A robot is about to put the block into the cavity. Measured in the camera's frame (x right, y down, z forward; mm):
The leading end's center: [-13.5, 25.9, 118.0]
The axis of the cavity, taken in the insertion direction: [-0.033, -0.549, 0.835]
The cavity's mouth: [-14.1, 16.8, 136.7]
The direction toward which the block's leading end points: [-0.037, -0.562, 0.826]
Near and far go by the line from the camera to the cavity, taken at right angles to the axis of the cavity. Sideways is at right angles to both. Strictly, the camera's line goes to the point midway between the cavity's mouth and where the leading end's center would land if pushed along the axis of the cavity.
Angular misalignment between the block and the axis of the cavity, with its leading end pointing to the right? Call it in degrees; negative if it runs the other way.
0
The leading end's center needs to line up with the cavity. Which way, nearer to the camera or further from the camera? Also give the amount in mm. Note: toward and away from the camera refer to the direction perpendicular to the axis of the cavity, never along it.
further, 2.6 mm
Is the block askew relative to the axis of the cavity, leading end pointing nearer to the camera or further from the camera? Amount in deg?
nearer, 1 deg
